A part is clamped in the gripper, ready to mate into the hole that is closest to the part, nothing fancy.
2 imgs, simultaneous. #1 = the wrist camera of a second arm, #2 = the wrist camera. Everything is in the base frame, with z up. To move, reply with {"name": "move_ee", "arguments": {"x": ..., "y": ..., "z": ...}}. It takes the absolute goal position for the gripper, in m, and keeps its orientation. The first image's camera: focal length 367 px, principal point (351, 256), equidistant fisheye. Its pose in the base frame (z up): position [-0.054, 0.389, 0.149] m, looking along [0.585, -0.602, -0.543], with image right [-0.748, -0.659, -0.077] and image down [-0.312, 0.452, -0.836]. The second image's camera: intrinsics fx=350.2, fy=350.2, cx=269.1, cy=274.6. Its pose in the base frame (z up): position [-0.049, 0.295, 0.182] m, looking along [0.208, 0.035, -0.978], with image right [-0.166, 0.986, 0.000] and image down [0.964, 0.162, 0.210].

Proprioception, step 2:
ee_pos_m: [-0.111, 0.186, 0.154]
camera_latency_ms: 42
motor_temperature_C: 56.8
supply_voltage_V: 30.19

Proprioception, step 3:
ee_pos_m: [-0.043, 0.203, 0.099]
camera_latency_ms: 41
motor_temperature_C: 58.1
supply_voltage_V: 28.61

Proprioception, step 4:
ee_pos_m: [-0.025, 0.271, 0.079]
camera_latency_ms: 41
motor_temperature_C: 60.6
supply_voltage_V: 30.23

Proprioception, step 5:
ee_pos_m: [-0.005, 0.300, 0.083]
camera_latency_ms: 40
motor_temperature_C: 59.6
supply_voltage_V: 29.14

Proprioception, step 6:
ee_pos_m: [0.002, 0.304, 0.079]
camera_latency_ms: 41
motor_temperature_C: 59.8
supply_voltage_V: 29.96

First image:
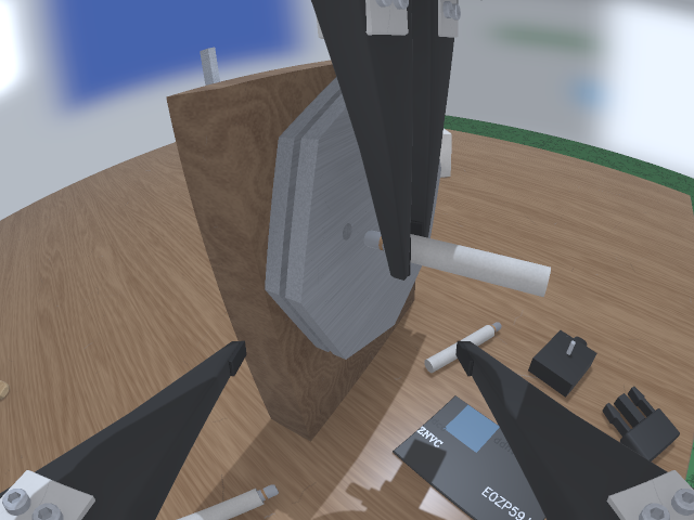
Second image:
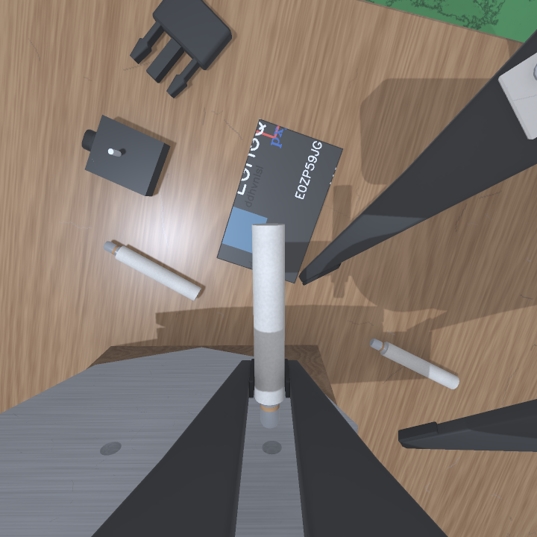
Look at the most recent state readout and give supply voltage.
29.96 V
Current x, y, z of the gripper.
[0.002, 0.304, 0.079]
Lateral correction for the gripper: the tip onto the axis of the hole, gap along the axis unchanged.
{"name": "move_ee", "arguments": {"x": 0.002, "y": 0.305, "z": 0.080}}
